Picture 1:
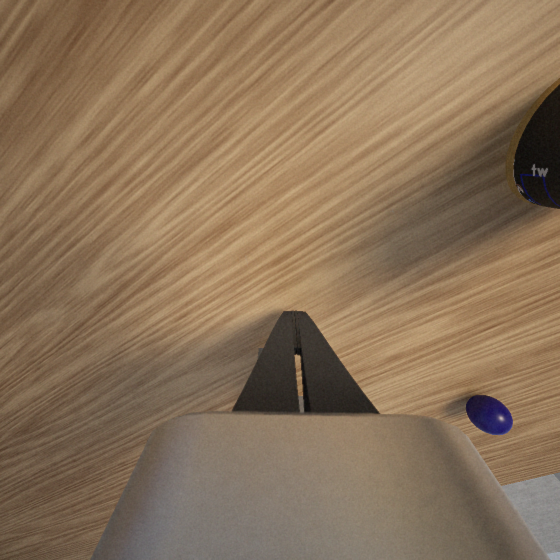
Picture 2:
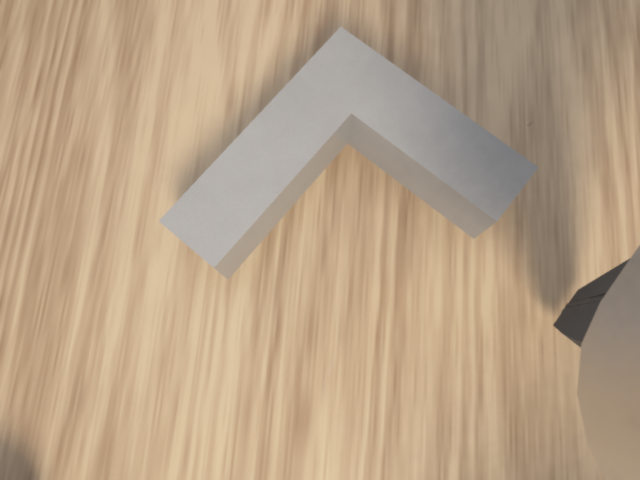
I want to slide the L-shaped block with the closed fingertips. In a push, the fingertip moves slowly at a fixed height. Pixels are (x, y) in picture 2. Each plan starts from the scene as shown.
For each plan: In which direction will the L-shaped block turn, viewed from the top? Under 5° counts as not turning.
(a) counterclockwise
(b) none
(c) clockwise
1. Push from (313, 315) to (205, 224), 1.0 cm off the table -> c
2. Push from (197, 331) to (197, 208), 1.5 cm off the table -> c
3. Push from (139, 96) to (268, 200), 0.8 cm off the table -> a
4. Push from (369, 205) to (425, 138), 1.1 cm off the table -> a
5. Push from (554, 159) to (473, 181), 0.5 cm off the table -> c
